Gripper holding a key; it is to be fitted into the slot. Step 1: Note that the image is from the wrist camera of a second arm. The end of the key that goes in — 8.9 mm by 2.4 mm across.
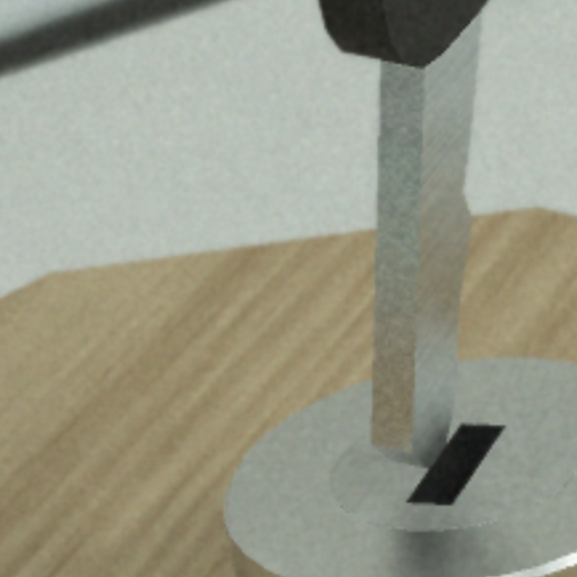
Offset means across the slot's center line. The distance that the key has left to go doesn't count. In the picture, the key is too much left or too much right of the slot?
Too much left
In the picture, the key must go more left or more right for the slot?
More right
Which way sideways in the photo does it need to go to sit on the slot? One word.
right
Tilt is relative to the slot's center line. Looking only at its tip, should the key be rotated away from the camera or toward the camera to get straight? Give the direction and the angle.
Toward the camera, 6°
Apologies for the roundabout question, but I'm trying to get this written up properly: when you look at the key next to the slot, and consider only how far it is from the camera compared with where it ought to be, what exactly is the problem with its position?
It's too close to the camera
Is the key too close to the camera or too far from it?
Too close
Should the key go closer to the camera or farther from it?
Farther
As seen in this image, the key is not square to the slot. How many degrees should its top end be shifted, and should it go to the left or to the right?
9 degrees, to the left
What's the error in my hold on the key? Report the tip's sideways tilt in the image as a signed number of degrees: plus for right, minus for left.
-9°
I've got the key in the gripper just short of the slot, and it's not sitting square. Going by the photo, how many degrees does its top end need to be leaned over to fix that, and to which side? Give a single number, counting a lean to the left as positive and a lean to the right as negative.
9°
